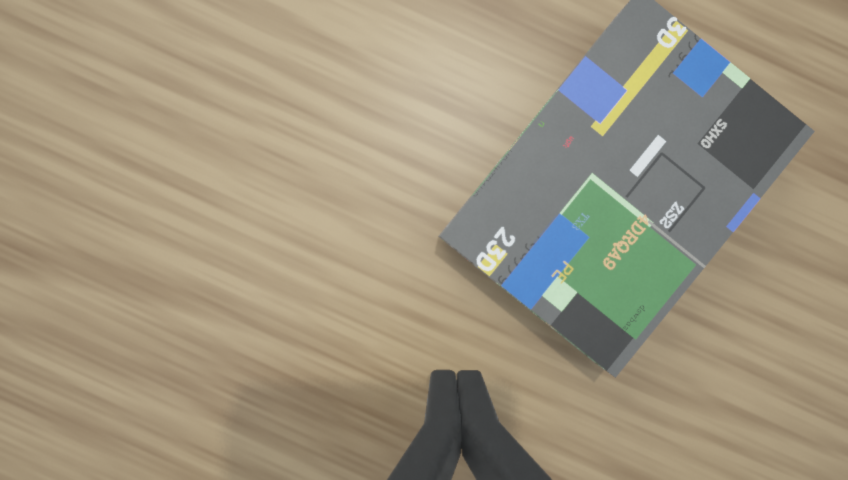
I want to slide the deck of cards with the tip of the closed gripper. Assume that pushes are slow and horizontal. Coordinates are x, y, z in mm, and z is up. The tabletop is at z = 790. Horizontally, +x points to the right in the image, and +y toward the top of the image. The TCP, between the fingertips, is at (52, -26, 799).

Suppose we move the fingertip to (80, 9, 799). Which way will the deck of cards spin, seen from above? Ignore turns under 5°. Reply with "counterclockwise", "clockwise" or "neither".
neither

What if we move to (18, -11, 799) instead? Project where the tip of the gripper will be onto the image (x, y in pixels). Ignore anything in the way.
(334, 333)
